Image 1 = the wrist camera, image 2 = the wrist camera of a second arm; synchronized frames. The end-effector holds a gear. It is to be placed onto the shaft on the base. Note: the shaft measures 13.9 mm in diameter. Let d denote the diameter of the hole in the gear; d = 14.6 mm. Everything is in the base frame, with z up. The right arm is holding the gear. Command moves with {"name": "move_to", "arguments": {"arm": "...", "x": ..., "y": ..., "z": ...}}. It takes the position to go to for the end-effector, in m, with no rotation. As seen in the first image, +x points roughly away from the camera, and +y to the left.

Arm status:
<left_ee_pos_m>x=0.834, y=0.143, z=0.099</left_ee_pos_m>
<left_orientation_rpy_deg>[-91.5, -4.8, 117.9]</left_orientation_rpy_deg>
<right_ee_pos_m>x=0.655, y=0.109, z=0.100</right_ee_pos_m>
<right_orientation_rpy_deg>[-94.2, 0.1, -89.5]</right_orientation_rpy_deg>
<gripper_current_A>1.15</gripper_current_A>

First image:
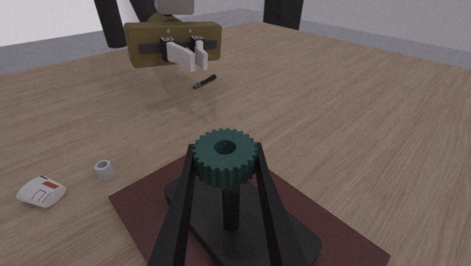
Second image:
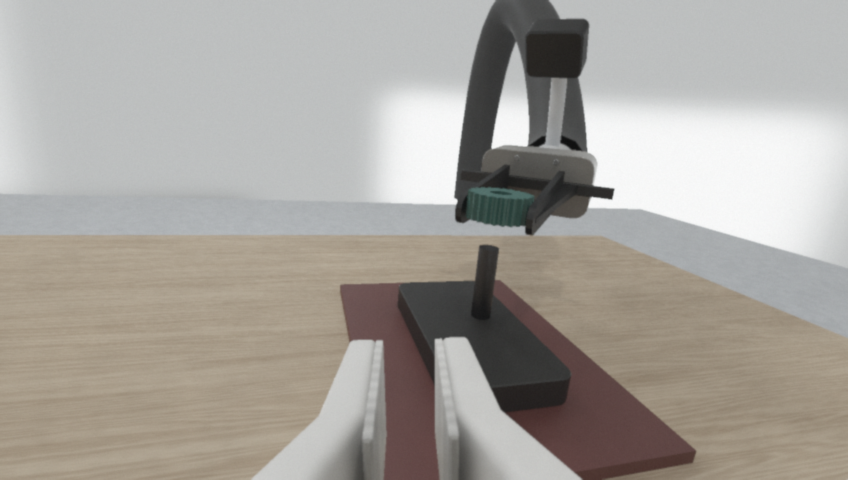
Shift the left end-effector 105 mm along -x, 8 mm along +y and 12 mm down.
{"name": "move_to", "arguments": {"arm": "left", "x": 0.729, "y": 0.151, "z": 0.087}}
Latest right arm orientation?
[-94.2, 0.1, -89.5]
